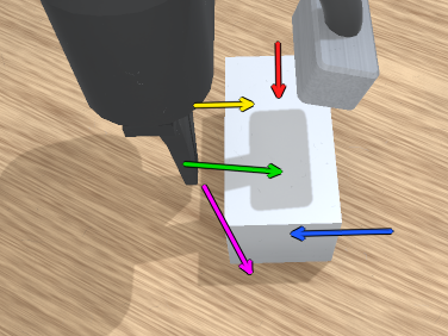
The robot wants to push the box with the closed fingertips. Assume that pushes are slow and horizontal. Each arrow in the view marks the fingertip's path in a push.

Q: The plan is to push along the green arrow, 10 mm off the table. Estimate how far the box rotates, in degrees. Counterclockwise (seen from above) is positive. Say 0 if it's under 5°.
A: 0

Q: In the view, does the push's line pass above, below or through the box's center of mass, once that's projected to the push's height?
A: Through it

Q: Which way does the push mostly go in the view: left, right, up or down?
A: right
